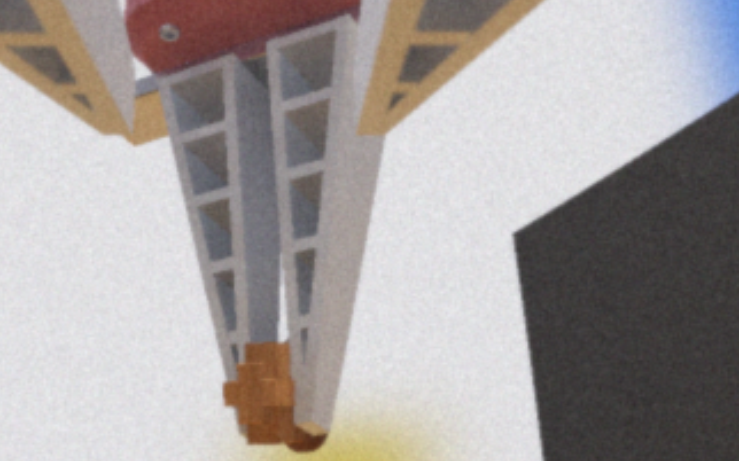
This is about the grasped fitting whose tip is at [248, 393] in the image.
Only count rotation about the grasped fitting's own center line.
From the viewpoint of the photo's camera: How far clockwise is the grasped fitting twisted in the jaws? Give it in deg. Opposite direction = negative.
+8

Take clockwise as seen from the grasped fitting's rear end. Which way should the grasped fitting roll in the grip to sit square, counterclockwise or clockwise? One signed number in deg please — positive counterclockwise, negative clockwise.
-8

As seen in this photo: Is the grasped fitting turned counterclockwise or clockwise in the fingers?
clockwise

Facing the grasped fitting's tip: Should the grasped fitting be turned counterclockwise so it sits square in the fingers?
yes
